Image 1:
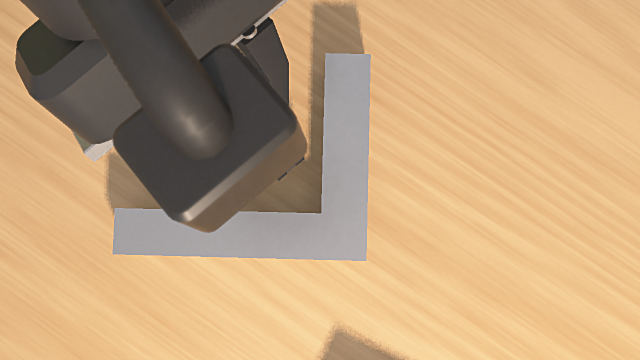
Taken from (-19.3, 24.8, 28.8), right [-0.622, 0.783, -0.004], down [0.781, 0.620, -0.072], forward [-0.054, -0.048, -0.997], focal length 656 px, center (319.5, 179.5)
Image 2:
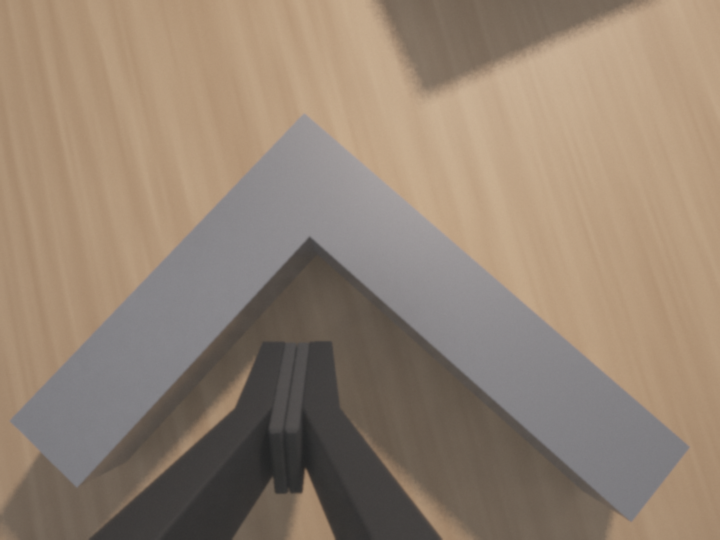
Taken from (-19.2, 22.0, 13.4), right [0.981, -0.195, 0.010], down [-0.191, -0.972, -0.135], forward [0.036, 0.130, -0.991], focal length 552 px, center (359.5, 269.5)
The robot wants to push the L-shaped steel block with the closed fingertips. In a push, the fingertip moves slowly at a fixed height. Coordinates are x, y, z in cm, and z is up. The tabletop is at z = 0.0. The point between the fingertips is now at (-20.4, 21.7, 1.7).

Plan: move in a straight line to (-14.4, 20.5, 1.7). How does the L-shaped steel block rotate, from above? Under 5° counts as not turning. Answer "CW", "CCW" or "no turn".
CCW

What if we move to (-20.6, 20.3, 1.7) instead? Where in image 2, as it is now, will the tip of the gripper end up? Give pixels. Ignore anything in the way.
(302, 441)
